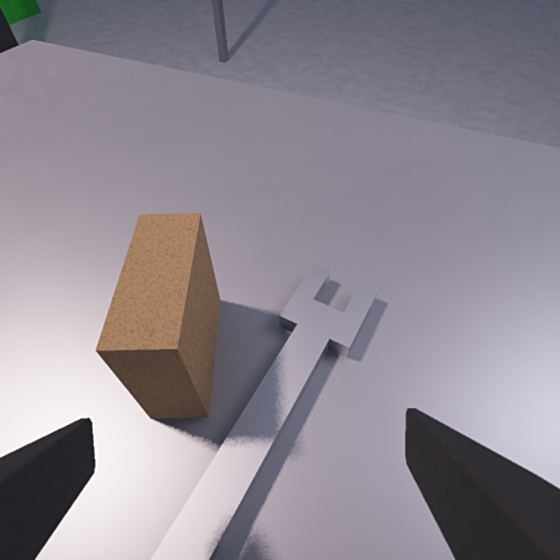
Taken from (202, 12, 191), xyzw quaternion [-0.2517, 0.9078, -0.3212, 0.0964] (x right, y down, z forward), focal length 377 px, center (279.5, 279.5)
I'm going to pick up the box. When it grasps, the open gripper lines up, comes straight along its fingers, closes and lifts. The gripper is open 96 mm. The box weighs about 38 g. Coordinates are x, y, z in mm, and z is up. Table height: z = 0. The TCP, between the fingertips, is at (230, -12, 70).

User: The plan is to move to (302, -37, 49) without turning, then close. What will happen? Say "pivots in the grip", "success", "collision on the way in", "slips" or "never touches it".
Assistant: success

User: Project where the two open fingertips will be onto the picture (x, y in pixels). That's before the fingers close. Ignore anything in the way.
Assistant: (45, 321) and (258, 315)
